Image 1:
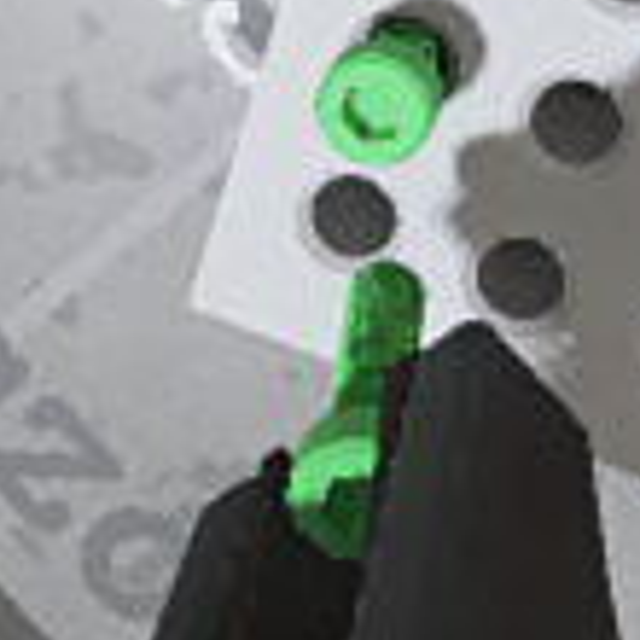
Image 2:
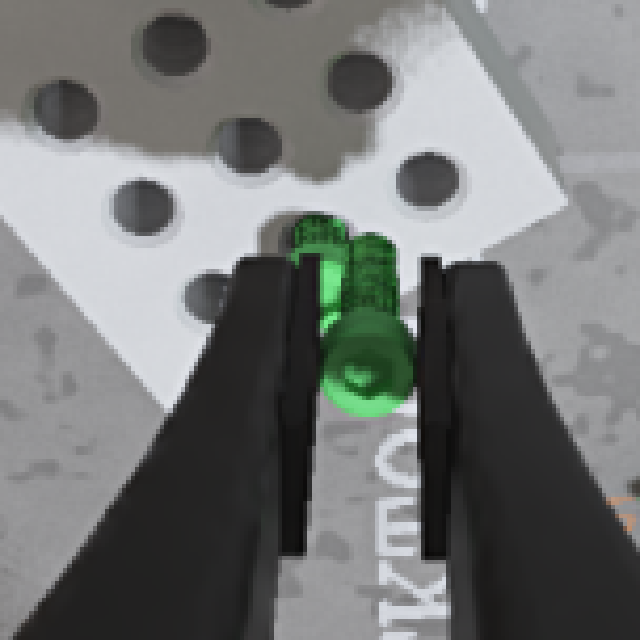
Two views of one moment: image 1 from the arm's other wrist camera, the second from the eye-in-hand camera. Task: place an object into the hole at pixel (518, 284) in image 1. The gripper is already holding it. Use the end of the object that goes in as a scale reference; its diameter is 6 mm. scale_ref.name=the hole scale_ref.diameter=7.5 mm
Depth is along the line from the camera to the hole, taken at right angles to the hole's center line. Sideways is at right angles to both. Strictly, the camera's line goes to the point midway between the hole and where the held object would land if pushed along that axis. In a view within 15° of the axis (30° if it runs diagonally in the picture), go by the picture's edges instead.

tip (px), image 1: (387, 292)
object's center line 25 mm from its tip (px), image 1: (363, 477)
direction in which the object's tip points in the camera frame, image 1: [0.08, -0.34, 0.94]
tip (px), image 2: (370, 256)
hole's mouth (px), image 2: (360, 87)
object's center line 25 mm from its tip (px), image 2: (368, 358)
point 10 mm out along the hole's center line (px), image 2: (363, 128)
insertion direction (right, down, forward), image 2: [-0.03, -0.56, 0.82]
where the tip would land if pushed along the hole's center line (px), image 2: (364, 167)
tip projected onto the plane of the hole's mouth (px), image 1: (435, 195)

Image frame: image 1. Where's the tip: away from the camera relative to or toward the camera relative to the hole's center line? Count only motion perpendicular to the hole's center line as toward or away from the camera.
toward

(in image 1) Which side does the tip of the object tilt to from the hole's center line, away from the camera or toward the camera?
toward

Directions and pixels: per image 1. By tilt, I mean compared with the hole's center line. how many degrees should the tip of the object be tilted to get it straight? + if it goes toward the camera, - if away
-1.7°

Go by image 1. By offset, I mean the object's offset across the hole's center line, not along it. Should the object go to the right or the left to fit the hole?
It should go to the right.

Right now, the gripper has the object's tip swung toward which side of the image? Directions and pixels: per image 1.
Left

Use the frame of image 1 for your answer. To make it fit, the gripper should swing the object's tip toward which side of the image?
Right
